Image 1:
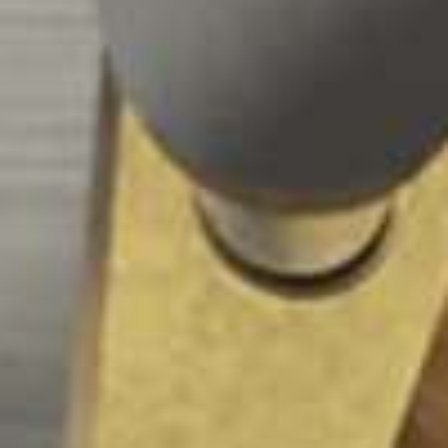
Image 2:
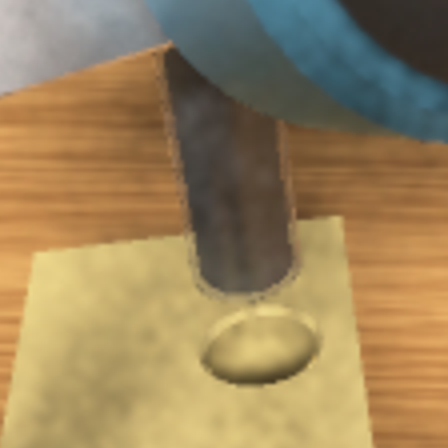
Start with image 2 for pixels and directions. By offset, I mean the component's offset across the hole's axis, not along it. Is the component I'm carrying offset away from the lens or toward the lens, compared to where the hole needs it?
It's offset toward the lens.
